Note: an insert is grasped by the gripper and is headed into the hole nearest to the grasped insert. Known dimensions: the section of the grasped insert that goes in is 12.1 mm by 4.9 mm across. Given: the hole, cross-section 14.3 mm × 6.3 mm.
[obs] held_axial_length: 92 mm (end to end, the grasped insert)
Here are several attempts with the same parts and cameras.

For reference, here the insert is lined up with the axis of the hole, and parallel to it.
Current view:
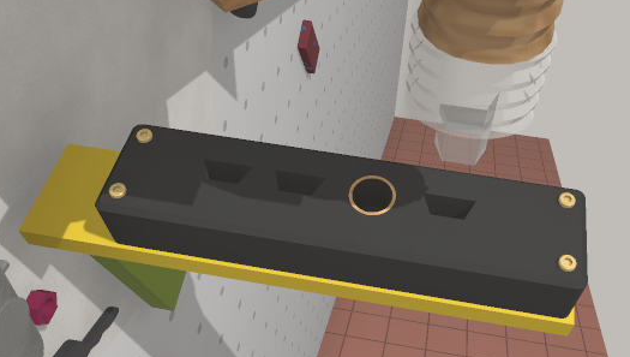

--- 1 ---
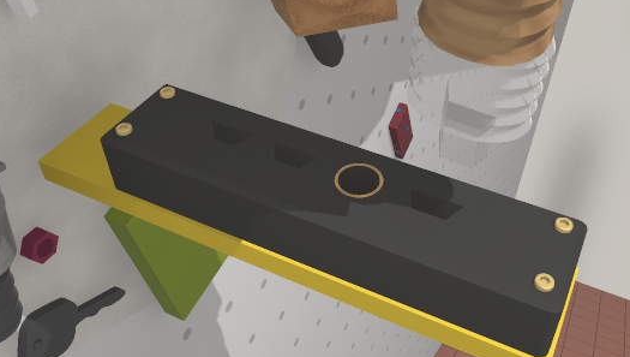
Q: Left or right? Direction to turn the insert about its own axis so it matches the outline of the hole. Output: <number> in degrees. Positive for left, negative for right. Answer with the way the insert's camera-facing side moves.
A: 0
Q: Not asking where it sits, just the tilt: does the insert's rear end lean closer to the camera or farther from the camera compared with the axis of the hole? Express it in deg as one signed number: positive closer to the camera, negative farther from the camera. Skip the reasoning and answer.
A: 11
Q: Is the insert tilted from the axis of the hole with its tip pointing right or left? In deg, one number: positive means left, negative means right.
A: 2
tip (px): (458, 155)
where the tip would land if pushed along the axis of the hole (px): (452, 197)

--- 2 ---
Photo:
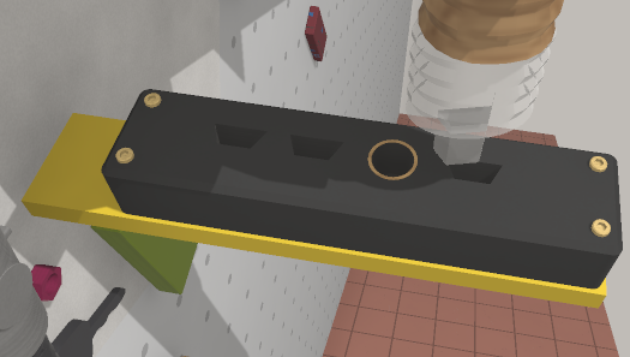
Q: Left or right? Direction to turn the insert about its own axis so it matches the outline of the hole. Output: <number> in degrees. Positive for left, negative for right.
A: 16
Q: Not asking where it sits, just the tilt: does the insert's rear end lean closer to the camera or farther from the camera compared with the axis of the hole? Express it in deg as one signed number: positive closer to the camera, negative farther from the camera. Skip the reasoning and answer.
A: 0
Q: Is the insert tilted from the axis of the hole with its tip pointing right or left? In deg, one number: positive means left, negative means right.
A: 0
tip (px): (460, 155)
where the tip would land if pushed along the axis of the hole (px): (455, 178)

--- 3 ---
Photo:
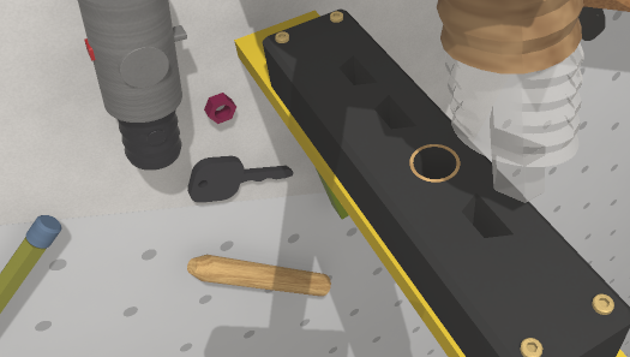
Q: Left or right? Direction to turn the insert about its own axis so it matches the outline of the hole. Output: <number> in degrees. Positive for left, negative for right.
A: 22
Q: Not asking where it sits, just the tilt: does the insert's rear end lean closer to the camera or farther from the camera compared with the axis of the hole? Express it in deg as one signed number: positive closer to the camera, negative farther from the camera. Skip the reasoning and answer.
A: -2
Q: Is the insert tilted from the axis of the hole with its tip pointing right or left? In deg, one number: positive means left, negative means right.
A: -8
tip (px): (515, 189)
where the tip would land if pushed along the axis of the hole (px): (511, 210)
